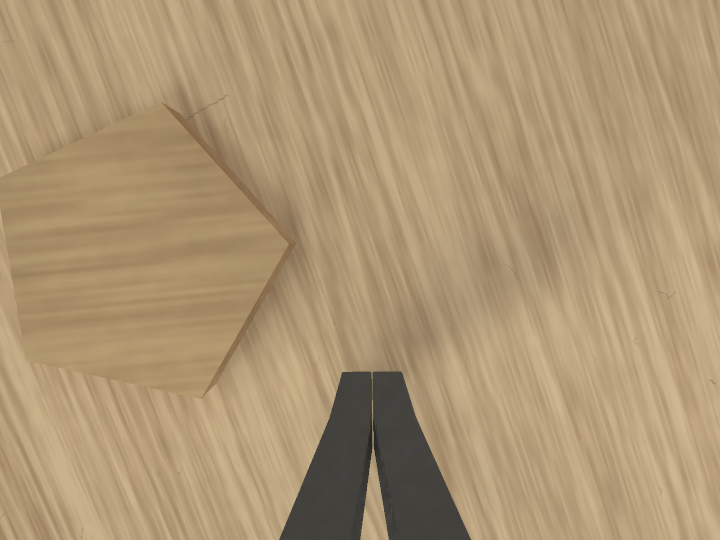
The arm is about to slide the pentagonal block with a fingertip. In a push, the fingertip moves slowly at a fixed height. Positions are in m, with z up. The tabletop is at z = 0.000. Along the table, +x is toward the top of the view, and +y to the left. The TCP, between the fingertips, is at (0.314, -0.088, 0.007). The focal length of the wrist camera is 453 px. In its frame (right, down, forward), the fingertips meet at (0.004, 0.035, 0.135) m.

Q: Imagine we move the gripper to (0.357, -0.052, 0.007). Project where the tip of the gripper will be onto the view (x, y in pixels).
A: (248, 243)

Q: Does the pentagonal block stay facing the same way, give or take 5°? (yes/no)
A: no

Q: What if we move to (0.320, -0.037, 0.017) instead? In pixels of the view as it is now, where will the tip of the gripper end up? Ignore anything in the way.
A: (188, 379)
